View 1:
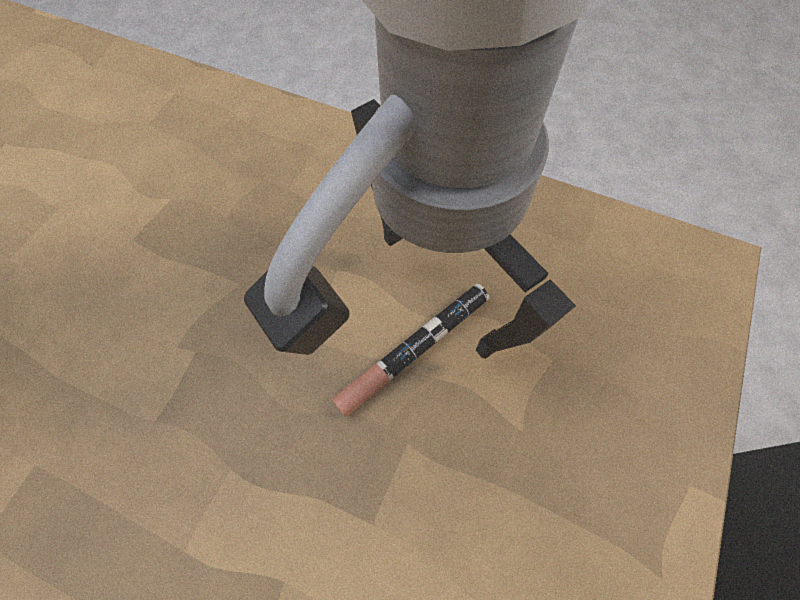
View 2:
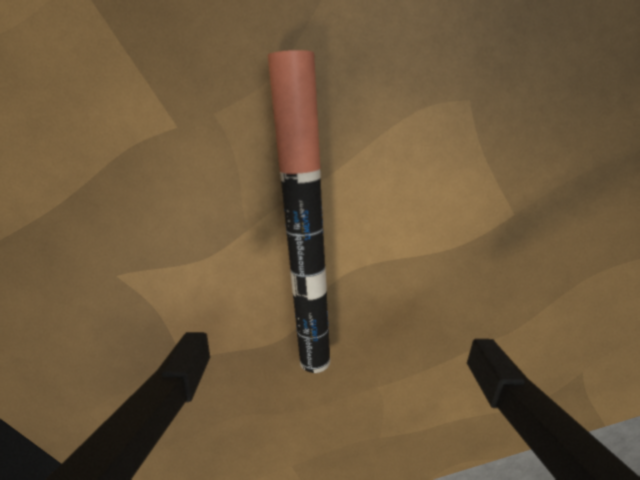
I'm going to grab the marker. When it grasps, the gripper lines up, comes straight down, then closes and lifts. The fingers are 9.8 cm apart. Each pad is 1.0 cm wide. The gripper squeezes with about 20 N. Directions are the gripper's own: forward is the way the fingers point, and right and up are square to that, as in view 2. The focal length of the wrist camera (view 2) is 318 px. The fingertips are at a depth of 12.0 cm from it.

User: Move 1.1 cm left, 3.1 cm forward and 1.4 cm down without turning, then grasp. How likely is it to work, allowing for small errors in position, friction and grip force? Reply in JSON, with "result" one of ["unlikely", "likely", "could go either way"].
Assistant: {"result": "could go either way"}

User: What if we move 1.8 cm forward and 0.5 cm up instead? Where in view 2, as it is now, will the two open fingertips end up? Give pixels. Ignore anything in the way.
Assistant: (221, 306) and (452, 311)

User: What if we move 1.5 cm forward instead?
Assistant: (220, 320) and (454, 326)

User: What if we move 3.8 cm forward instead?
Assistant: (234, 290) and (435, 295)

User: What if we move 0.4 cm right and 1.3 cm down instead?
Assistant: (222, 372) and (471, 377)

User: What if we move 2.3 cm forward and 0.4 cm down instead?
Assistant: (225, 316) and (444, 321)

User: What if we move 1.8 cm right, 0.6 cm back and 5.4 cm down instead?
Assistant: (260, 454) and (488, 458)

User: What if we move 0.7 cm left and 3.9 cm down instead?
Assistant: (202, 417) and (432, 421)
